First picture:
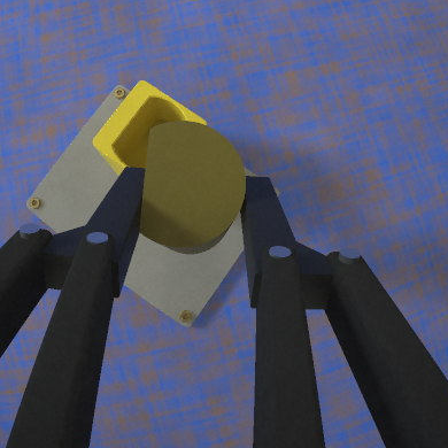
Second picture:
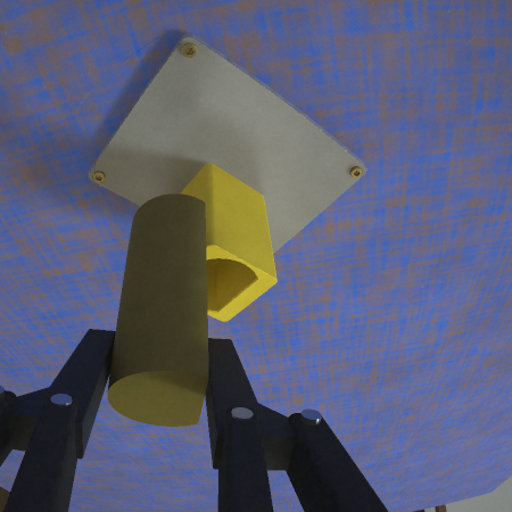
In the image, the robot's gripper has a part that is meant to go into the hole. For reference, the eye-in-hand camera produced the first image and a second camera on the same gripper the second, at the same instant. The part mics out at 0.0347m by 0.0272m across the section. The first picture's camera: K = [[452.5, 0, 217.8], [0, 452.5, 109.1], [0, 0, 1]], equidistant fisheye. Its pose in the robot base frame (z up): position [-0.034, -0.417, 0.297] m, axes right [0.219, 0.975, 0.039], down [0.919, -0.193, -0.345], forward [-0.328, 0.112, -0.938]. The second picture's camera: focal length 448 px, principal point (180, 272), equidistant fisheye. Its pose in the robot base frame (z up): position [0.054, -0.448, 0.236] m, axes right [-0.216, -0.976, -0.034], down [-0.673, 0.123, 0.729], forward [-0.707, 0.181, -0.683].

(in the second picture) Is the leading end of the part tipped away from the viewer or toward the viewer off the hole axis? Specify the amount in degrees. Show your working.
Leading end at (176, 229)
50 mm back along its center line: (171, 334)
If it were straight, that would be at (169, 335)
The difference has a component of 0.7 px toward the viewer
At about 1.84 px/mm, that's 0.7 / 1.84 = 0.4 mm
Its rear end leans asin(0.4 / 50) = 0° that way
=> 0 degrees
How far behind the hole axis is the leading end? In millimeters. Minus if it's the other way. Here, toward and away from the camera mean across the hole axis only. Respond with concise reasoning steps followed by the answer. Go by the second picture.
The second picture: leading end at (176, 229), hole at (218, 287)
The first picture: leading end at (189, 213), hole at (149, 133)
Let g be the gap along the axis, d the offset away from the second picture's camera, and s the offset to the right in the second picture
s ≈ -18.0 mm
In the second picture it looks -22.9 mm out along the axis: 0.75 g + 0.66 d + 0.04 s = -22.9
In the first picture it looks -38.0 mm out along the axis: 0.31 g + 0.89 d + 0.32 s = -38.0
Solving: g = 3.3 mm, d = -37.4 mm
=> -37.4
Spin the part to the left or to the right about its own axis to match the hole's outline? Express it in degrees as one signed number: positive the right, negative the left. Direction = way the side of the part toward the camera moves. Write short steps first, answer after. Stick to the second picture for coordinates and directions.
Across its leading end, its midline runs from (141, 227) to (210, 231)
Matched to the hole, that would run from (146, 213) to (204, 244)
So it's rolled about 30° to the left
=> 30
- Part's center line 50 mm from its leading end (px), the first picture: (184, 195)
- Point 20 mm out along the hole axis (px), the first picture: (144, 118)
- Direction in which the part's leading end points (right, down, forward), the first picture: [-0.03, 0.34, 0.94]
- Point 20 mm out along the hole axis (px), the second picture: (219, 322)
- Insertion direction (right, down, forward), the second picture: [0.03, -0.73, 0.68]
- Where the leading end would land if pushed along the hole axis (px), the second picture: (176, 224)
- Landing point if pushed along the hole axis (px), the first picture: (190, 214)
